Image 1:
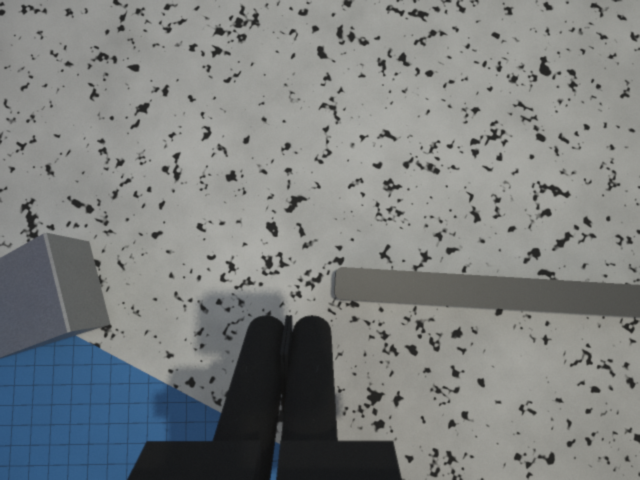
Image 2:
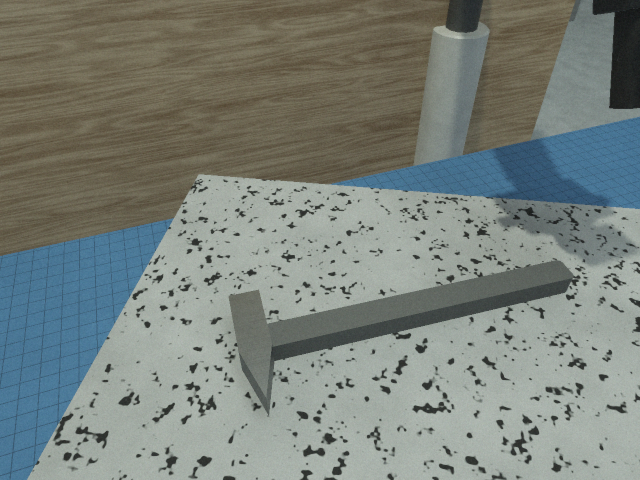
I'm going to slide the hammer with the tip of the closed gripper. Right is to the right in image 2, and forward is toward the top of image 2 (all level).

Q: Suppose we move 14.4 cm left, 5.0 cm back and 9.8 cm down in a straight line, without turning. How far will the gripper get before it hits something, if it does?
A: All the way
